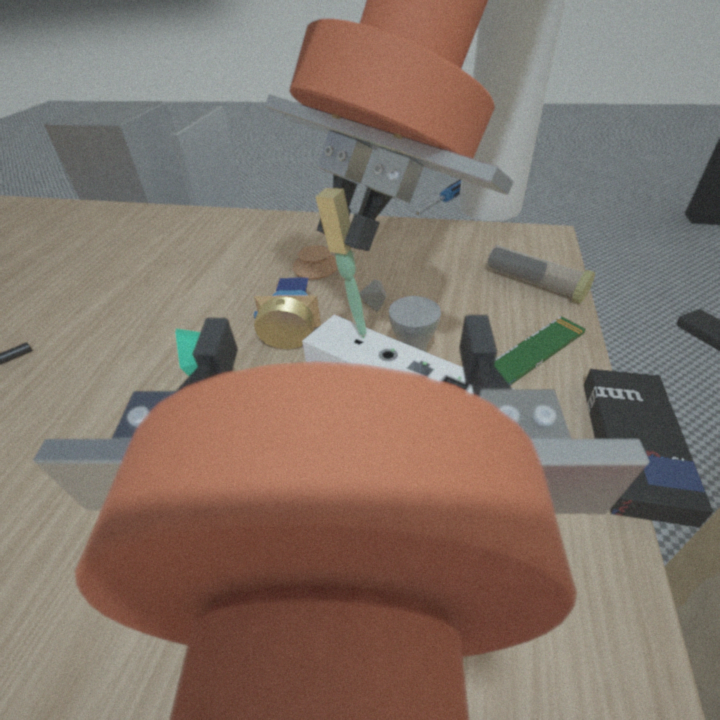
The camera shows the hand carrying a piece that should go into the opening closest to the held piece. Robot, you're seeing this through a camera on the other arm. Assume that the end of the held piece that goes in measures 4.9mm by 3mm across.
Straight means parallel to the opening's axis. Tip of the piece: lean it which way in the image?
Left
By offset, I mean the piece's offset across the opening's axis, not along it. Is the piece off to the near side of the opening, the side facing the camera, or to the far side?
far
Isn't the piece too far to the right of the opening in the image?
Yes
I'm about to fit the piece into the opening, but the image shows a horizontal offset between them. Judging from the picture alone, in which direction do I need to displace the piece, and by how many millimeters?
Left, 2.5 mm.
